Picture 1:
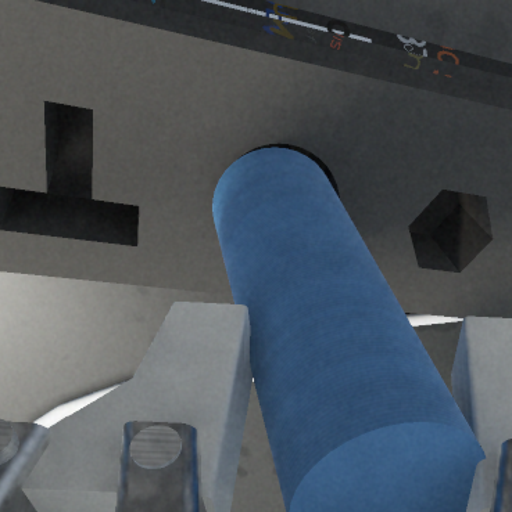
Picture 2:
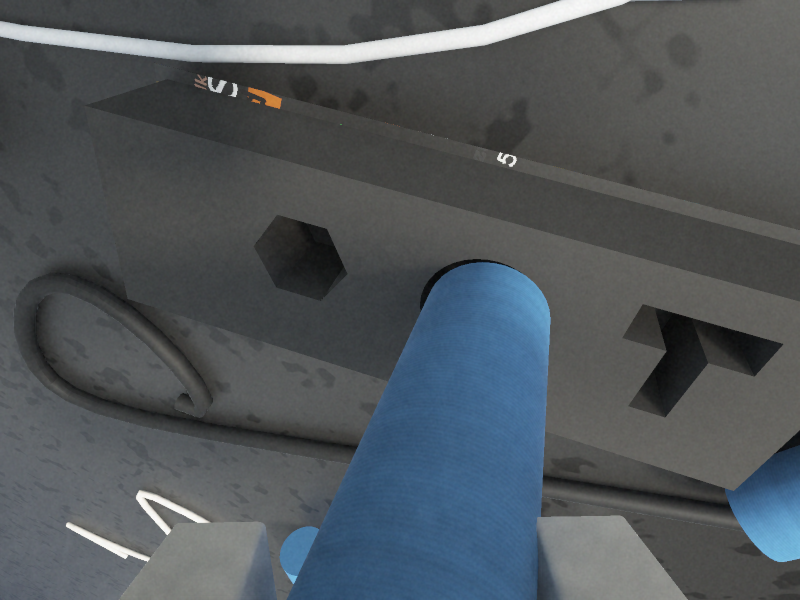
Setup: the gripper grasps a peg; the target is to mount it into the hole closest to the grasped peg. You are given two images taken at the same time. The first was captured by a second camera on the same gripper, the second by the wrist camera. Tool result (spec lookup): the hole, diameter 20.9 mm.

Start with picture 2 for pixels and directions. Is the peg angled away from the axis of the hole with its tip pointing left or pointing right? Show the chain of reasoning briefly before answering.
Tip at [486, 317]
30 mm back along its center line: [450, 456]
If it were straight, that would be at [457, 468]
The difference has a component of 8.7 px left
At about 8.76 px/mm, that's 8.7 / 8.76 = 1.0 mm
Its back end leans asin(1.0 / 30) = 2° that way, so its tip points right
=> right
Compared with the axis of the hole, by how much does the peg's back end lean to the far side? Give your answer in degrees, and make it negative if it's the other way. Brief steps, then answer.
Tip at [486, 317]
30 mm back along its center line: [450, 456]
If it were straight, that would be at [457, 468]
The difference has a component of 9.8 px to the near side
At about 5.33 px/mm, that's 9.8 / 5.33 = 1.8 mm
Its back end leans asin(1.8 / 30) = 3° that way, so its tip points to the far side
=> -3
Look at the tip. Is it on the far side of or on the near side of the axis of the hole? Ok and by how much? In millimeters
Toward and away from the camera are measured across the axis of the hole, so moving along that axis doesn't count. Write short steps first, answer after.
Picture 2: tip at [486, 317], hole at [480, 313]
Picture 1: tip at [274, 208], hole at [279, 207]
Let g be the gap along the axis, d the offset away from picture 2's camera, and s the offset to the right in picture 2
s ≈ 1.0 mm
In picture 2 it looks 0.5 mm out along the axis: 0.6 g + 0.8 d - 0.01 s = 0.5
In picture 1 it looks -0.1 mm out along the axis: 0.38 g - 0.84 d - 0.38 s = -0.1
Solving: g = 0.8 mm, d = 0.0 mm
=> 0.0 mm
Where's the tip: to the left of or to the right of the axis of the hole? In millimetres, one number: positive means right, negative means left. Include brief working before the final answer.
Tip at [486, 317], hole at [480, 313]
Gap along the axis ≈ 0.9 mm
Pushed straight in, it lands at [486, 314]
Its miss has a component of 6.1 px right
Scale that way ≈ 6.07 px/mm
Offset = 6.1 / 6.07 = 1.0 mm
=> 1.0
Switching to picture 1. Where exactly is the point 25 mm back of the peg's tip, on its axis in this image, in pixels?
[305, 285]
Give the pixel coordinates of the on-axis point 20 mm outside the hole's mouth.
[300, 257]
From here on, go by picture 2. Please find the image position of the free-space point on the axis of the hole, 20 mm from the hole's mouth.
[462, 399]
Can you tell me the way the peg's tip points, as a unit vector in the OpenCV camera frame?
[0.28, -0.50, 0.82]
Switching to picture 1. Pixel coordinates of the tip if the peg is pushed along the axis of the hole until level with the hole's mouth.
[273, 206]
